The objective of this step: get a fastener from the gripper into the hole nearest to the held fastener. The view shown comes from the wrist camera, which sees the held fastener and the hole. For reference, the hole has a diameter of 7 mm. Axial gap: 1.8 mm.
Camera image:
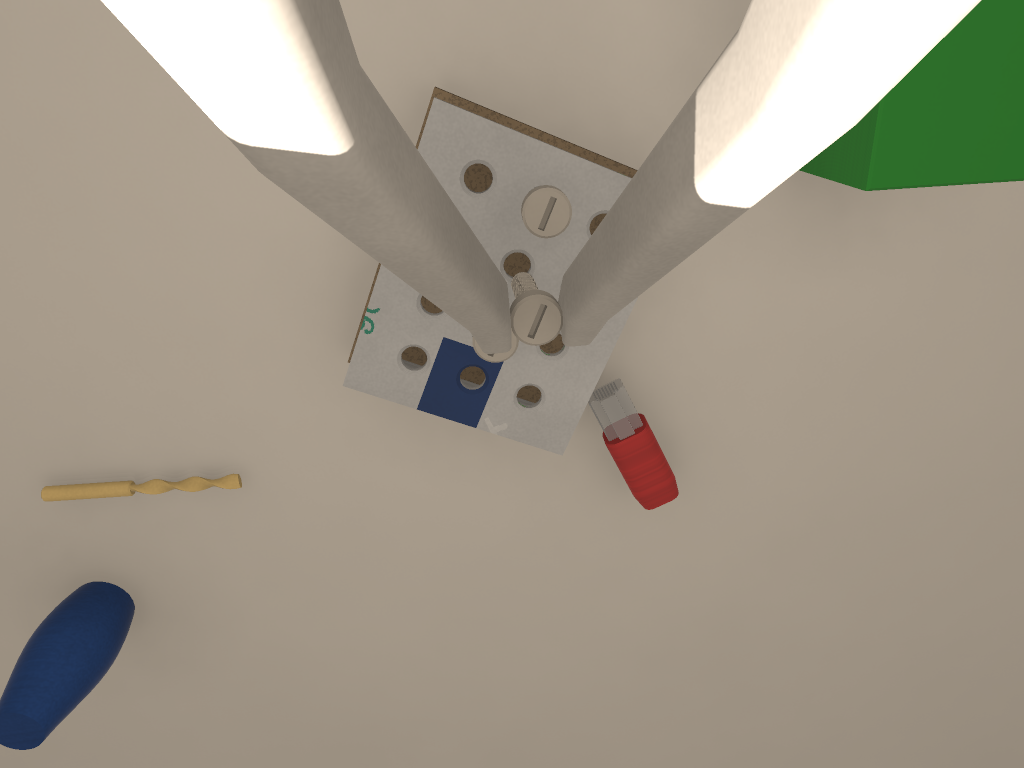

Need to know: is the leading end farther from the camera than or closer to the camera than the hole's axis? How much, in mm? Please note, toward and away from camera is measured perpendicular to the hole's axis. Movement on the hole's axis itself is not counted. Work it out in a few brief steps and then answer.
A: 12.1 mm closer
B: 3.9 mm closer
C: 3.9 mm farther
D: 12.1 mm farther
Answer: Leading end at (522, 283), hole at (517, 266)
Gap along the axis ≈ 1.8 mm
Pushed straight in, it lands at (522, 281)
Its miss has a component of 15.0 px farther from the camera
Scale that way ≈ 3.85 px/mm
Offset = 15.0 / 3.85 = 3.9 mm
=> C
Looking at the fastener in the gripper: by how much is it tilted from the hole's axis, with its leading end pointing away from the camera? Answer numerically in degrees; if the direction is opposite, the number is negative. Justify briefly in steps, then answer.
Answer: Leading end at (522, 283)
30 mm back along its center line: (537, 320)
If it were straight, that would be at (531, 323)
The difference has a component of 1.1 px closer to the camera
At about 4.45 px/mm, that's 1.1 / 4.45 = 0.2 mm
Its tail end leans asin(0.2 / 30) = 0° that way
=> 0
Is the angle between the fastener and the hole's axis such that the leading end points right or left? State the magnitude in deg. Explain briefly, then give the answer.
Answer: Leading end at (522, 283)
30 mm back along its center line: (537, 320)
If it were straight, that would be at (531, 323)
The difference has a component of 5.5 px right
At about 4.73 px/mm, that's 5.5 / 4.73 = 1.2 mm
Its tail end leans asin(1.2 / 30) = 2° that way, so its leading end points left
=> 2° left
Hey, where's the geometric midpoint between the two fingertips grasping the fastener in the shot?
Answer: (534, 323)
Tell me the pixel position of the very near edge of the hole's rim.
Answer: (514, 253)
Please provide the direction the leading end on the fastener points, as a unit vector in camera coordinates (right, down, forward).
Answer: [-0.09, -0.40, 0.91]
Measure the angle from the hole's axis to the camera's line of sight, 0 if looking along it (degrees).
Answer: 15
